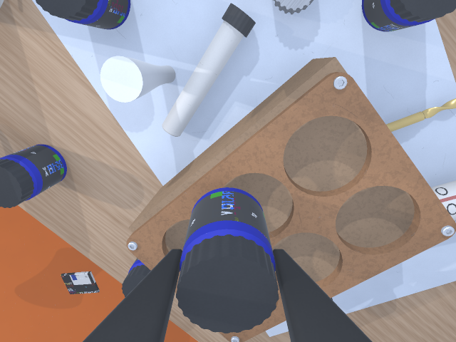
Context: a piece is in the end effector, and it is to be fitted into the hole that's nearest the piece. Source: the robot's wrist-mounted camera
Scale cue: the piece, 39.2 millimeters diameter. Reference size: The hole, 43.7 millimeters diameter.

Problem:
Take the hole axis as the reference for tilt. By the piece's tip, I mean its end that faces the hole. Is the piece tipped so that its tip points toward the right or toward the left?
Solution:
Its tip points toward the left.

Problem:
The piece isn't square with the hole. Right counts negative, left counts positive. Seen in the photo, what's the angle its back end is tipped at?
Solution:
-7°

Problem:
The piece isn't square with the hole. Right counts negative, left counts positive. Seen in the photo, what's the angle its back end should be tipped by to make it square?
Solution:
7°

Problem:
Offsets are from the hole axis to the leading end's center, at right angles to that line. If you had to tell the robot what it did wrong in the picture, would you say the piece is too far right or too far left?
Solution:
I'd say it's too far left.

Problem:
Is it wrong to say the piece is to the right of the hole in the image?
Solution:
Yes

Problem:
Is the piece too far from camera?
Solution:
Yes

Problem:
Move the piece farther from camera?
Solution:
No
